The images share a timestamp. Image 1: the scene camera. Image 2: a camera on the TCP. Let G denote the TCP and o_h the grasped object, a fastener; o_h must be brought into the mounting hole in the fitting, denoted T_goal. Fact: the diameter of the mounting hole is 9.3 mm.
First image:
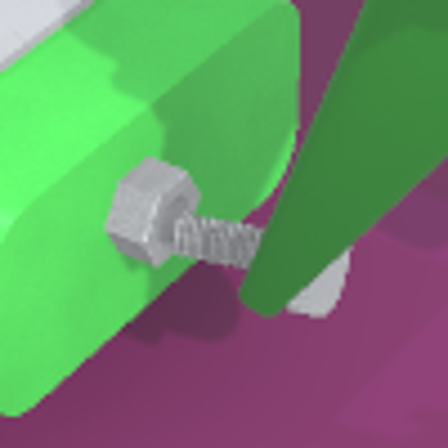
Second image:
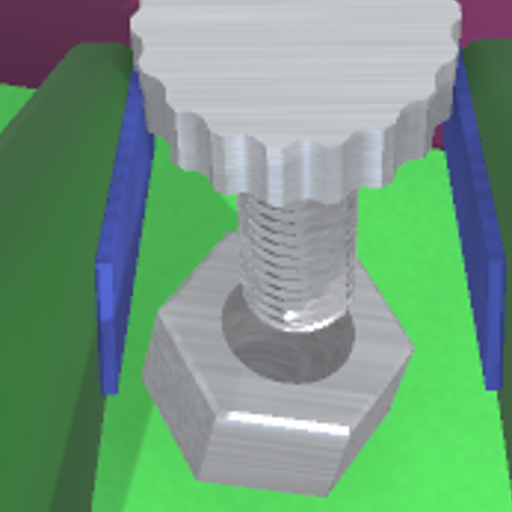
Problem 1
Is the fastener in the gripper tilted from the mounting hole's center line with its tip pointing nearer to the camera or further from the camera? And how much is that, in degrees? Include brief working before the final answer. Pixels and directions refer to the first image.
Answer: If it were straight, the fastener would be seen about 64° from end-on
It's seen about 70° from end-on
Its back end leans 70 - 64 = 6° further from the camera, so its tip points nearer to the camera
Answer: Nearer, 6 degrees
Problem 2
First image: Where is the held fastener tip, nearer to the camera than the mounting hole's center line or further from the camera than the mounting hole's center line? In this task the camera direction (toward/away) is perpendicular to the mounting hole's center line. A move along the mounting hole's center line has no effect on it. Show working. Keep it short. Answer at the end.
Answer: The first image: tip at (181, 233), mounting hole at (173, 219)
The second image: tip at (298, 286), mounting hole at (288, 326)
Let g be the gap along the axis, d the offset away from the first image's camera, and s the offset downward in the first image
s ≈ 1.8 mm
In the first image it looks 2.1 mm out along the axis: 0.89 g + 0.45 d = 2.1
In the second image it looks -0.2 mm across the axis (right is positive): -0.88 d + 0.48 s = -0.2
Solving: g = 1.7 mm, d = 1.2 mm
Answer: Further
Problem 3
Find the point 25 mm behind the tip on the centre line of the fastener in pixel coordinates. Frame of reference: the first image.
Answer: (314, 259)
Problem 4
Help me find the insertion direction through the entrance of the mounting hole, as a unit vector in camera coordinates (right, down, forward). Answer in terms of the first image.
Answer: [-0.88, -0.32, 0.34]
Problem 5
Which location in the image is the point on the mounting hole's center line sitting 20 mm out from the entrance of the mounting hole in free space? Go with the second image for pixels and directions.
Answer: (349, 139)
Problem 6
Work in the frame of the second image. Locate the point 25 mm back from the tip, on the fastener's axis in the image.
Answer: (296, 54)
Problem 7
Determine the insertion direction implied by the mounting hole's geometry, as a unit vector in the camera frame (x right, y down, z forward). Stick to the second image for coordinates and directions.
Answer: [-0.20, 0.67, 0.72]
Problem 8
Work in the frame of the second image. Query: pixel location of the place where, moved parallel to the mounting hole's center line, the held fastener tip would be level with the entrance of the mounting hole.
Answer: (293, 301)
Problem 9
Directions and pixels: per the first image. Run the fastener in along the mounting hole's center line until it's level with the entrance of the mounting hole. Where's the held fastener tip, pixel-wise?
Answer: (172, 230)
